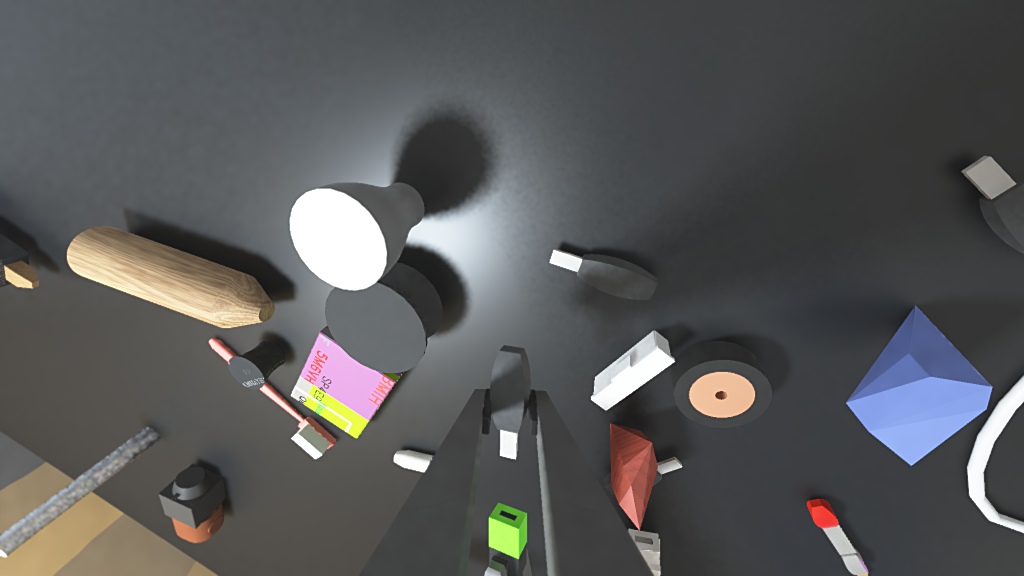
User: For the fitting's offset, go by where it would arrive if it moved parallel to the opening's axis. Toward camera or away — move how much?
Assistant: 4.5 mm toward the camera.
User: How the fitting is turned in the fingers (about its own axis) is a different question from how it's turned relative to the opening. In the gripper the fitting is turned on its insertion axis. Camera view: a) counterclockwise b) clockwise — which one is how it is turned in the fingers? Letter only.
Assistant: b
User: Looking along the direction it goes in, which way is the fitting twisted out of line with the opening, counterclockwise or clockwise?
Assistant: It's twisted 8° counterclockwise out of line.
